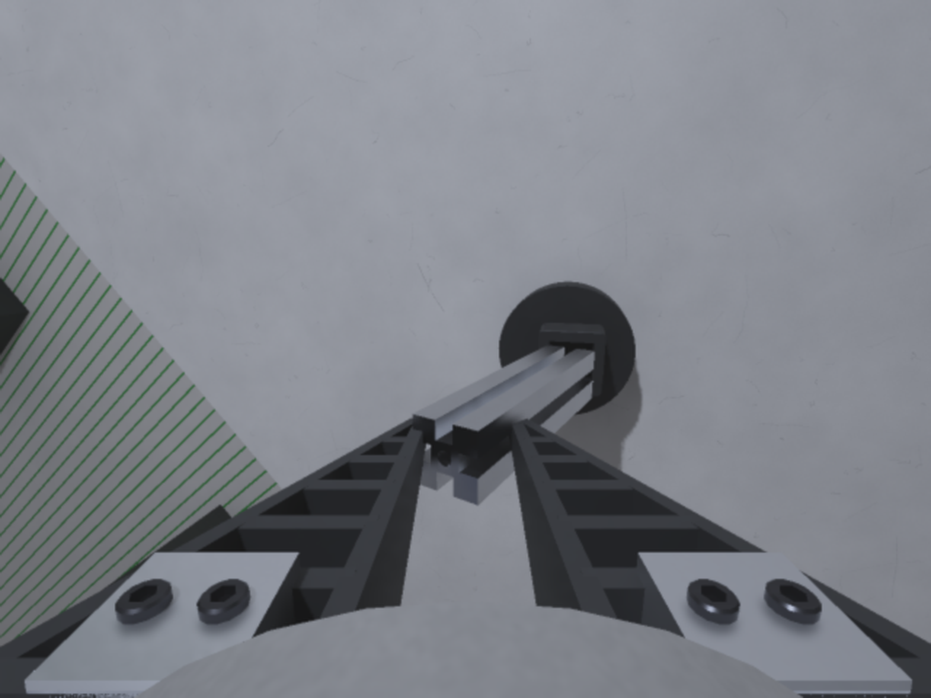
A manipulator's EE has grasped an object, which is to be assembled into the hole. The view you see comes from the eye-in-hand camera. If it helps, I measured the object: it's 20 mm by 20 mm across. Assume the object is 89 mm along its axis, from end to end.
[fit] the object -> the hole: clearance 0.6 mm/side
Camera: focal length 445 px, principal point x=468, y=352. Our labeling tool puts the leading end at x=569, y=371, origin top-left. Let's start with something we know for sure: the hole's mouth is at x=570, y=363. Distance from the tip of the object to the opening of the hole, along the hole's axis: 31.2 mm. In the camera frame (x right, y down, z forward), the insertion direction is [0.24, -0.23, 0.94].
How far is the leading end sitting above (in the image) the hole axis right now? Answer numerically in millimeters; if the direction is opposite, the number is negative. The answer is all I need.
4.9
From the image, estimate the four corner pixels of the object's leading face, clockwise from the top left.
x=547, y=345, x=594, y=351, x=591, y=398, x=545, y=389
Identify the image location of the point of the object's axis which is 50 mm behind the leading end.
x=514, y=409
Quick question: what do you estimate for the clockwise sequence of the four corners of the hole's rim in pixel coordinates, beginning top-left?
x=548, y=341, x=594, y=343, x=591, y=385, x=547, y=382
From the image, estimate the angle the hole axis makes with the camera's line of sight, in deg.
15°
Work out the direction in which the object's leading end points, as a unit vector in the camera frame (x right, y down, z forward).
[0.54, -0.21, 0.82]
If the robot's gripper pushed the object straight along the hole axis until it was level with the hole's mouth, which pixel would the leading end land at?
x=570, y=353
